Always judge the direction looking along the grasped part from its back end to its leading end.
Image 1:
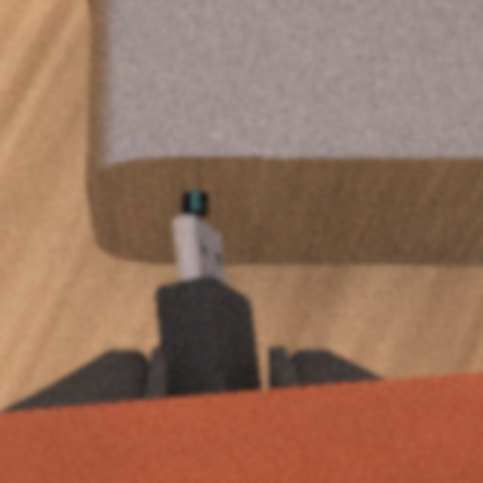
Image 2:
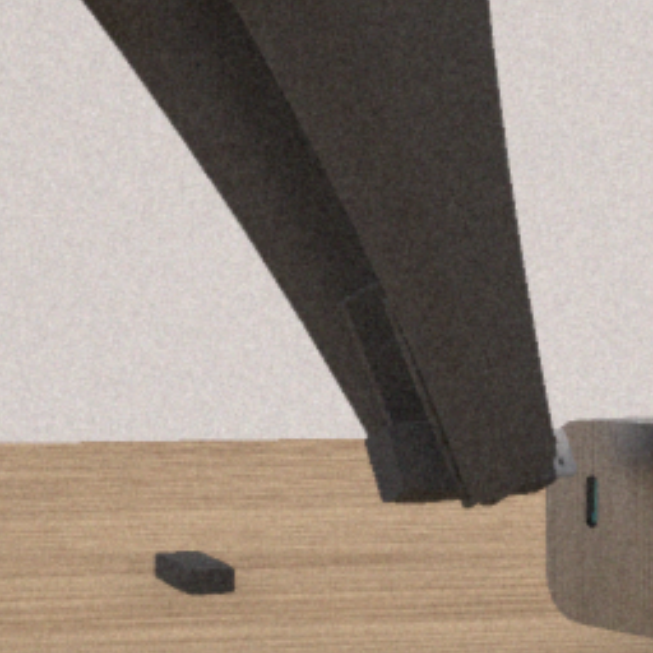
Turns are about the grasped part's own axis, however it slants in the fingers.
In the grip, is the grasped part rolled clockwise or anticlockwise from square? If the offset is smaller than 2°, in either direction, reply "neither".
anticlockwise
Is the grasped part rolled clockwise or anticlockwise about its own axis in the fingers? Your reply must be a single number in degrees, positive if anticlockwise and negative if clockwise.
24
